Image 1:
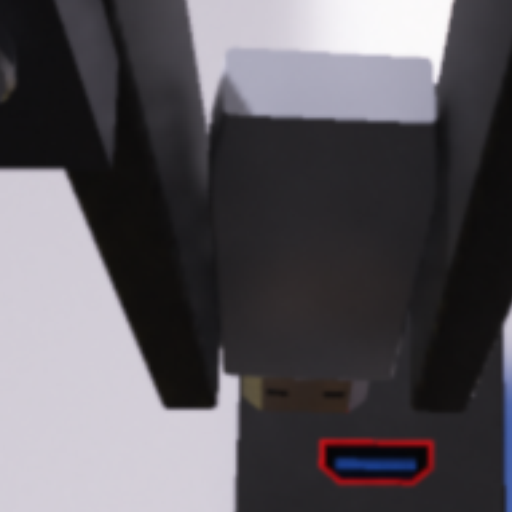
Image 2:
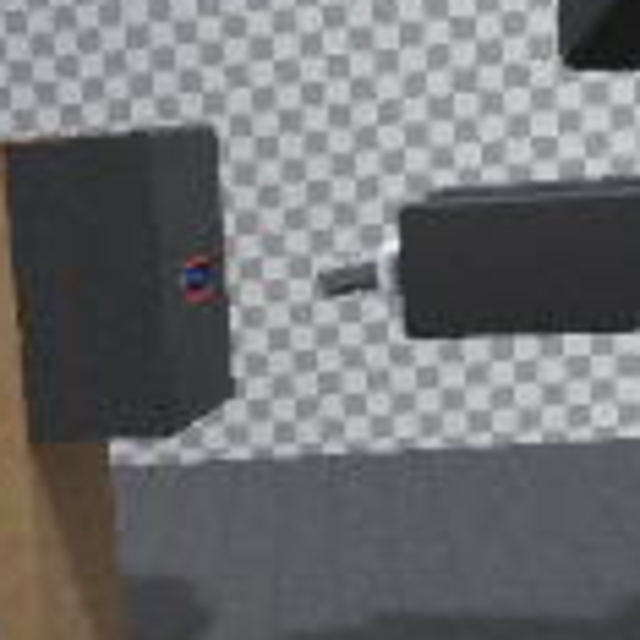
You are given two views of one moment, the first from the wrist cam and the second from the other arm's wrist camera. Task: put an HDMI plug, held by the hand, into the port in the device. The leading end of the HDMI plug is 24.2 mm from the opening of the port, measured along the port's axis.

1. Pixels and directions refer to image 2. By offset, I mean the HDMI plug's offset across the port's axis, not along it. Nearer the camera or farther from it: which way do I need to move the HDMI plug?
Farther from it.
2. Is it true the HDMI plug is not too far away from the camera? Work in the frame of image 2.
Yes
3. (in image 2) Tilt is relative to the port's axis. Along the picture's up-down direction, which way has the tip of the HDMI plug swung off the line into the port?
Downward
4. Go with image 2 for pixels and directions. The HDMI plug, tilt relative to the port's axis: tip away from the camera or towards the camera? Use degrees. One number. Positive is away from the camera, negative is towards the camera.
-2
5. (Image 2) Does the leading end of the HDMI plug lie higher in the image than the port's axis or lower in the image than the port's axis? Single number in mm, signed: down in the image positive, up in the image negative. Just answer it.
1.4
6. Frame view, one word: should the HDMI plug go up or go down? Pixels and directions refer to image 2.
up
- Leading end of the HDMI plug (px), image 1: (304, 395)
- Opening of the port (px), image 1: (376, 462)
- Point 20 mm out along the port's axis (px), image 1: (388, 408)
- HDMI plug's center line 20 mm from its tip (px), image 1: (313, 285)
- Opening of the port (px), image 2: (198, 278)
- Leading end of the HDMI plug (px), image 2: (327, 280)
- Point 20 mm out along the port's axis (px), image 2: (315, 272)
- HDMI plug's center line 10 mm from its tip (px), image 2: (390, 268)
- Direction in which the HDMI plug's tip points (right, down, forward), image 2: [-0.91, 0.15, 0.38]
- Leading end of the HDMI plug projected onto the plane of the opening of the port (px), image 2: (180, 287)
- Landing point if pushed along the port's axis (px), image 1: (305, 463)
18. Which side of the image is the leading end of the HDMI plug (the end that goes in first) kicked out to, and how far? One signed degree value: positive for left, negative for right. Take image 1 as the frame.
2°
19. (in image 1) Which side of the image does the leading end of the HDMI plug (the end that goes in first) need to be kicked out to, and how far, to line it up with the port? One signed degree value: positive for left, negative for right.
-2°
